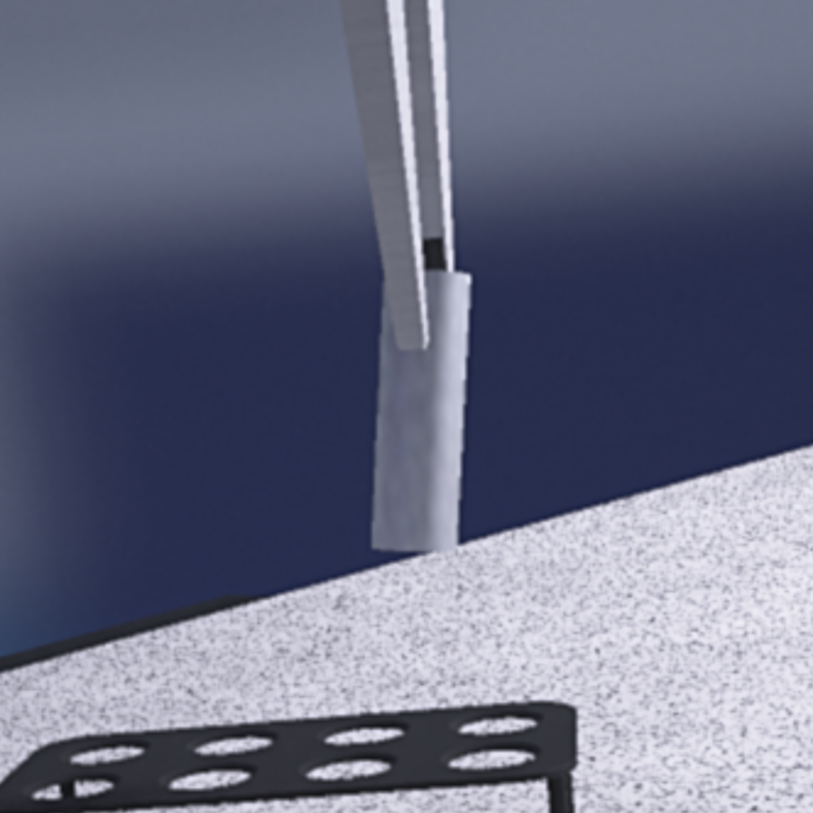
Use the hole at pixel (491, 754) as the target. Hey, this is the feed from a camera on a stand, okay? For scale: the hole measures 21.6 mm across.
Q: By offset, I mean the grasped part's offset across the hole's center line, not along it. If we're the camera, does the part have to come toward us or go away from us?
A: toward us
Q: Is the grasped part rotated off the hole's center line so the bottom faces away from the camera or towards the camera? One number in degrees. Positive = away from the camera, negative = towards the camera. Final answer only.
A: -6
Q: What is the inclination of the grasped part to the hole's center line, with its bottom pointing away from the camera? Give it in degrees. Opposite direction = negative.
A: -6
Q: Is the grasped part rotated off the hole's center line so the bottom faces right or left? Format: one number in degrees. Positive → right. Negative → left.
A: -8
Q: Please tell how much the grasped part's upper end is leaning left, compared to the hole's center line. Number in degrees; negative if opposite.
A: -8
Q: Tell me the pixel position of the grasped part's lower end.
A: (413,549)
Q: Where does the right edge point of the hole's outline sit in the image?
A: (533,750)
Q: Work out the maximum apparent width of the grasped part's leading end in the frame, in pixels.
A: 84 px
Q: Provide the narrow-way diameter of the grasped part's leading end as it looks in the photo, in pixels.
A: 3 px
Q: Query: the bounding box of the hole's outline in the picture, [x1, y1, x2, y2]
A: [448, 743, 533, 765]
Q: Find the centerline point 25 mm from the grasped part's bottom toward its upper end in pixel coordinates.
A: (418,449)
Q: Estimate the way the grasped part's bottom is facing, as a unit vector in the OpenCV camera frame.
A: [-0.04, 0.99, 0.12]
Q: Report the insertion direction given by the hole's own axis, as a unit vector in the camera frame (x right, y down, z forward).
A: [0.10, 0.97, 0.21]
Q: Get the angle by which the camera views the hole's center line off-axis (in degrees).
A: 76°
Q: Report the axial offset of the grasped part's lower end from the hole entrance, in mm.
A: 52.0 mm
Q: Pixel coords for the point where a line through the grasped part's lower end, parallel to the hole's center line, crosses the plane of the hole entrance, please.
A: (433,749)
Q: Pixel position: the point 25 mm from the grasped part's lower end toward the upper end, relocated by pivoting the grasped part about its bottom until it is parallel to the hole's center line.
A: (404,450)
